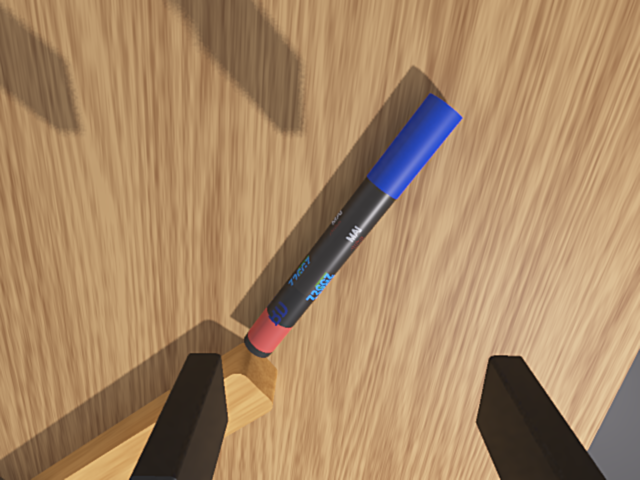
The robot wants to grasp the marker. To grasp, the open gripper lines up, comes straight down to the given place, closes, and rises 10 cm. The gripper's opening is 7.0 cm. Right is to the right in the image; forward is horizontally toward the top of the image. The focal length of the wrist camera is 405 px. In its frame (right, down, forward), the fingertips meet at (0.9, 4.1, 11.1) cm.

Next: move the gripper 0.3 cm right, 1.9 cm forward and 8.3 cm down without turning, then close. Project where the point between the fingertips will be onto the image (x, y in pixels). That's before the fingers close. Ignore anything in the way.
(349, 219)

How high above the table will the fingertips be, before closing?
0.5 cm

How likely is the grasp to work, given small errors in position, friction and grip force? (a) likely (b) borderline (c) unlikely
a

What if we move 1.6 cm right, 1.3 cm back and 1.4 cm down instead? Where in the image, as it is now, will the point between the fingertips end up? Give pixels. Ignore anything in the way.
(398, 389)

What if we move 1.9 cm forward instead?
(355, 332)

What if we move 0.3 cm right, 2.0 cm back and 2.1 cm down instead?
(355, 391)
